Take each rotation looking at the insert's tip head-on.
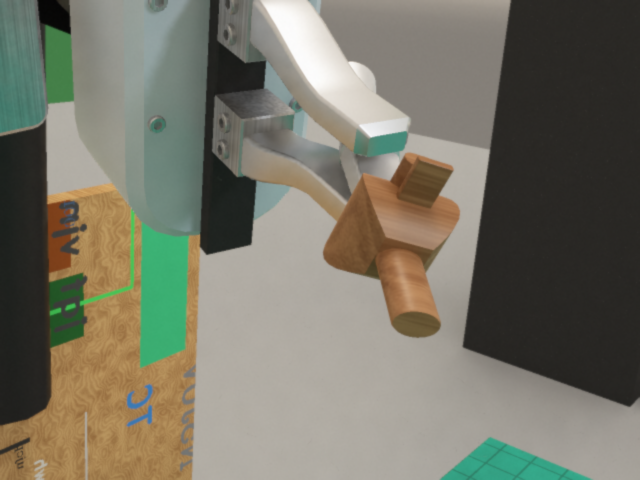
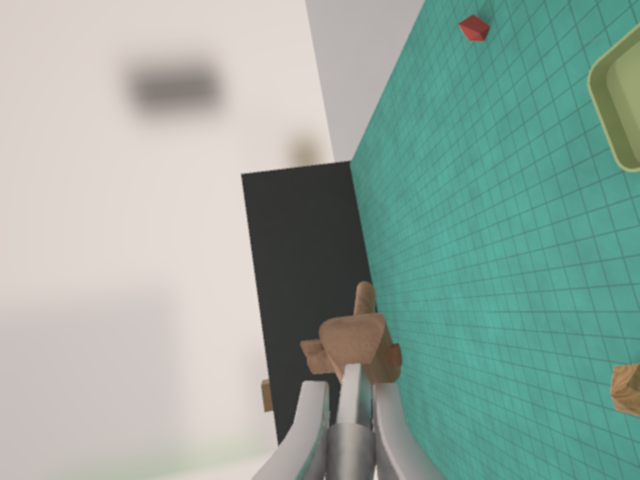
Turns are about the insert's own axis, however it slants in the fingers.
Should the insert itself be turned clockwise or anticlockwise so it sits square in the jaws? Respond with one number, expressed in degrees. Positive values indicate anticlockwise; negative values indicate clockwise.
+16.2

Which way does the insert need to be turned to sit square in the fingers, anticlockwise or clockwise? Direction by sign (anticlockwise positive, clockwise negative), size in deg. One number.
+16.2
